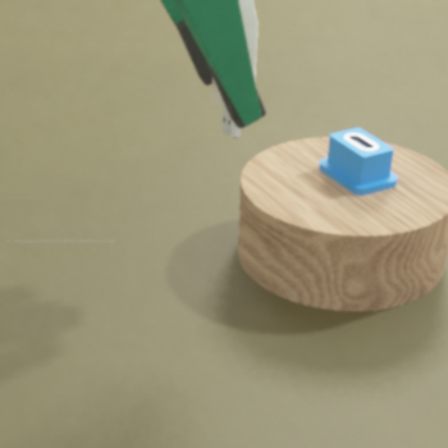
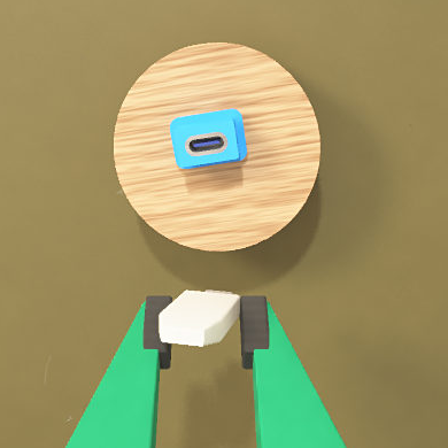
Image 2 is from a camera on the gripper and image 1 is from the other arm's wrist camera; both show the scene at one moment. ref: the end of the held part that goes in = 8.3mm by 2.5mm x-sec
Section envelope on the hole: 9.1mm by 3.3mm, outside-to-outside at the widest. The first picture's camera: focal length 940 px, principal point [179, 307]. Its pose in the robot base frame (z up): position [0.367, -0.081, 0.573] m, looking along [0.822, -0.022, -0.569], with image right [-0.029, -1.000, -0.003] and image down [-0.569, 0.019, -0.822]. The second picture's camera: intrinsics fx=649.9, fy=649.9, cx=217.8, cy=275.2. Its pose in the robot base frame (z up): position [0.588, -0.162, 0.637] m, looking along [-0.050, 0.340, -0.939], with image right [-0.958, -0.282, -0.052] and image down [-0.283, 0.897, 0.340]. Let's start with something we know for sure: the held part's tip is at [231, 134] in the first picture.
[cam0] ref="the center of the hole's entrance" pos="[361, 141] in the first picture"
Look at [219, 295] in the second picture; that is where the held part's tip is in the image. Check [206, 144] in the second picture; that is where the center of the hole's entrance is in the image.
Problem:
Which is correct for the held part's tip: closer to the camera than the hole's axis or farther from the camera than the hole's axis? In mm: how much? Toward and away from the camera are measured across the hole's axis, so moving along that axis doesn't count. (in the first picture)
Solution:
Closer, 20.0 mm

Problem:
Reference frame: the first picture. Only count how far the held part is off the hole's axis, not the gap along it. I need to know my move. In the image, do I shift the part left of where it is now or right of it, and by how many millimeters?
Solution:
Right of it, 32.6 mm

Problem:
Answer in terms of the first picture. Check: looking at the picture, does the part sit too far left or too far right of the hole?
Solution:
Too far left

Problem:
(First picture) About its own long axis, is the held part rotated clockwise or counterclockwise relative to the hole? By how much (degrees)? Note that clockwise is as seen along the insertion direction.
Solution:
Clockwise, 9.6°

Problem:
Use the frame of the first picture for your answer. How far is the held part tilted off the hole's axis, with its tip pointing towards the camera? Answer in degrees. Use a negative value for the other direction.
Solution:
12.6

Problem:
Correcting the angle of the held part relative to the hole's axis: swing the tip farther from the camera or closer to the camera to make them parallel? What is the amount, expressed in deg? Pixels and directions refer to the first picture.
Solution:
Farther, 12.6°

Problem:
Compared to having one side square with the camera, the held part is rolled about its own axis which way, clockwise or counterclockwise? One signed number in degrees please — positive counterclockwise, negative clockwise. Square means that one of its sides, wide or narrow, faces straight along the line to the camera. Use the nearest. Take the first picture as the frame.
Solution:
21.2
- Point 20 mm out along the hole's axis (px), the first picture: [369, 67]
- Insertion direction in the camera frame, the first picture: [0.00, 0.82, 0.57]
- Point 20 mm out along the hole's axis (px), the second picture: [200, 157]
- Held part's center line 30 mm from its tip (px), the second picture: [185, 332]
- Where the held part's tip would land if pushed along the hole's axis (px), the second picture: [221, 283]
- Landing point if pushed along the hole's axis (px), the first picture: [230, 168]
